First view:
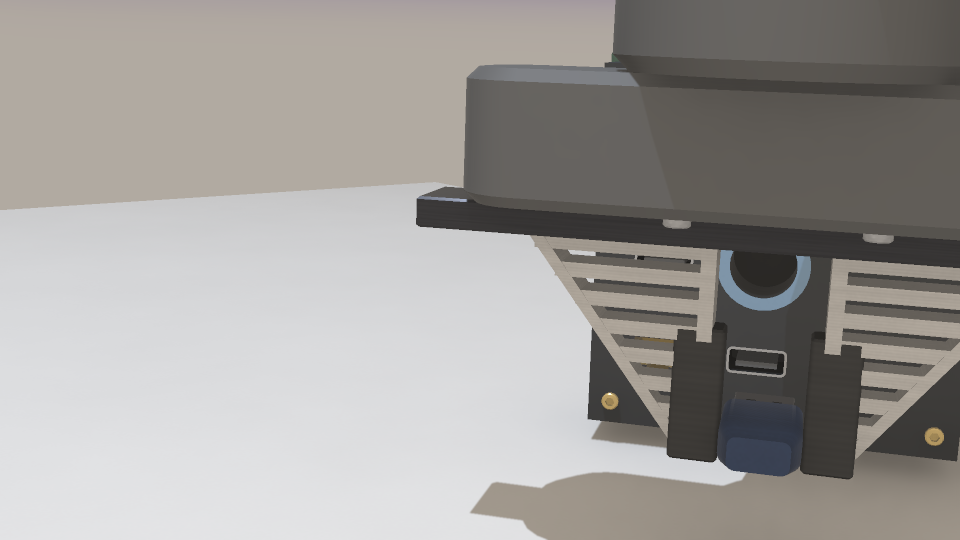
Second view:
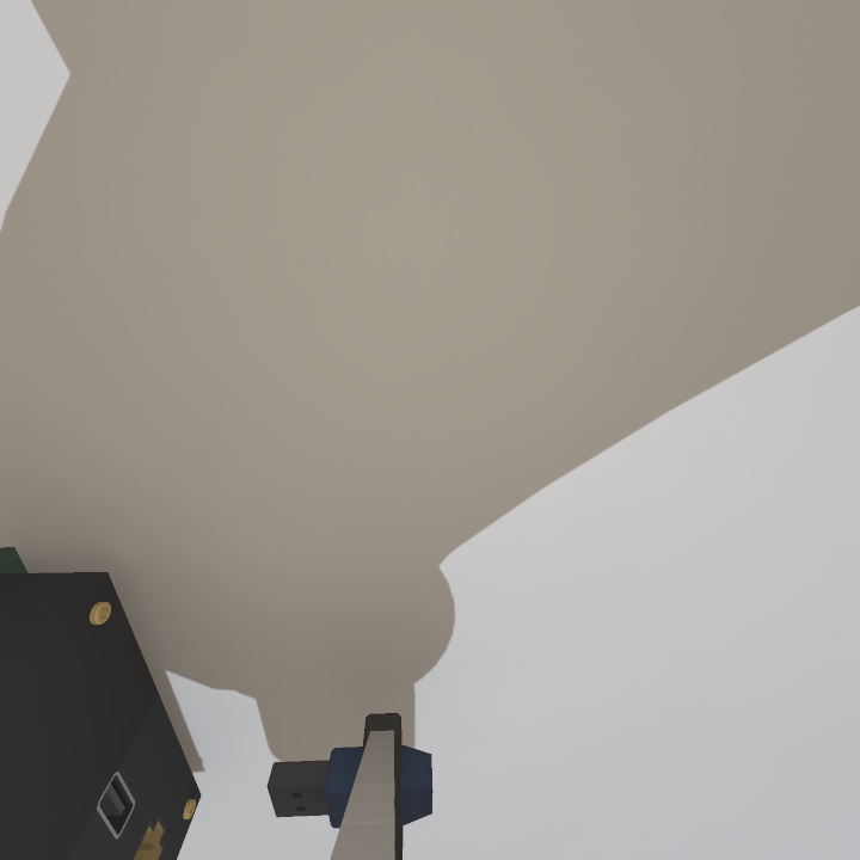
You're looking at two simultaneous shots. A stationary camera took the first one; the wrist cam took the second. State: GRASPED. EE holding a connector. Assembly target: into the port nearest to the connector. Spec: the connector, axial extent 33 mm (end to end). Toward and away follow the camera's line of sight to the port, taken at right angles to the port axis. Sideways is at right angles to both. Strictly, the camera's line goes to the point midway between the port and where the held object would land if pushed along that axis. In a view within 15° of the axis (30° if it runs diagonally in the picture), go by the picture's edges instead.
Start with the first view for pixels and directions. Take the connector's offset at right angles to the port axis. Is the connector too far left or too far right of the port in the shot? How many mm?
Right, 3.3 mm
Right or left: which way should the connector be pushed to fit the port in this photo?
It should be pushed to the left.
